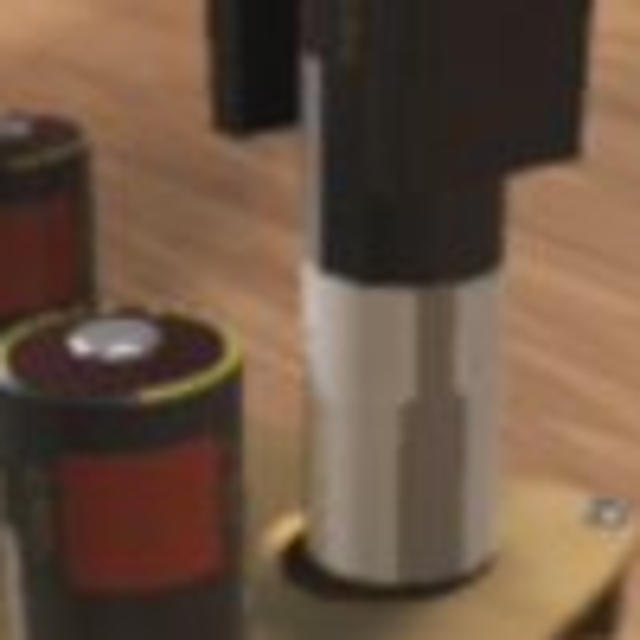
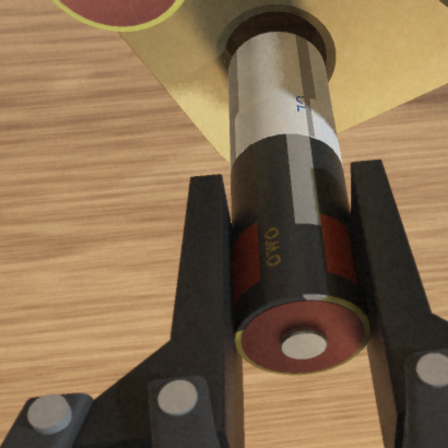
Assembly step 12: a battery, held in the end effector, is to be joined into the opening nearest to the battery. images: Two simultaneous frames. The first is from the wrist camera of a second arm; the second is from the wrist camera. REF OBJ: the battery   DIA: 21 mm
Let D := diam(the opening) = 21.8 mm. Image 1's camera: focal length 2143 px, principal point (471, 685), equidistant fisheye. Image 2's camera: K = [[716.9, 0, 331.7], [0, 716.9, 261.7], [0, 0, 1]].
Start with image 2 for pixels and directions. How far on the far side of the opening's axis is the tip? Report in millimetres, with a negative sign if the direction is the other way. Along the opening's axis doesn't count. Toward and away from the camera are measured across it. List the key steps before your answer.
Image 2: tip at (277, 74), opening at (276, 60)
Image 1: tip at (401, 541), opening at (377, 551)
Let g be the gap along the axis, d the offset away from image 2's camera, and s the offset to the right in image 2
s ≈ 0.0 mm
In image 2 it looks 2.9 mm out along the axis: 0.55 g + 0.84 d = 2.9
In image 1 it looks 1.1 mm out along the axis: 0.89 g + 0.28 d + 0.36 s = 1.1
Solving: g = 0.2 mm, d = 3.3 mm
Answer: +3.3
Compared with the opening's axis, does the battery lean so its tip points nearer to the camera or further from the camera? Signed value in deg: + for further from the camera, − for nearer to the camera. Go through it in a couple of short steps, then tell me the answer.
Tip at (277, 74)
50 mm back along its center line: (293, 243)
If it were straight, that would be at (293, 243)
The difference has a component of 0.0 px further from the camera
At about 3.97 px/mm, that's 0.0 / 3.97 = 0.0 mm
Its rear end leans asin(0.0 / 50) = 0° that way
Answer: 0
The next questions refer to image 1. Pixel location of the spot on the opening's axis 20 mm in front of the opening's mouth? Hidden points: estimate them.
(377, 382)
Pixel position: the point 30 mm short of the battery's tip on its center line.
(404, 284)
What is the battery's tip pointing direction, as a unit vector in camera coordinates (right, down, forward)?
[-0.02, 0.86, 0.51]
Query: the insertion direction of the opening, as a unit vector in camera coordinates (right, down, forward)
[-0.02, 0.86, 0.51]
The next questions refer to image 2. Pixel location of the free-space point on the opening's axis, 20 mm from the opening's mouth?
(281, 118)
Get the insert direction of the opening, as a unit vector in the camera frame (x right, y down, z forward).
[-0.11, -0.75, 0.65]
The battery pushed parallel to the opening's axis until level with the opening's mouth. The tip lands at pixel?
(277, 74)
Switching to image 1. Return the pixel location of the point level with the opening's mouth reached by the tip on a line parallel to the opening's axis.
(401, 542)
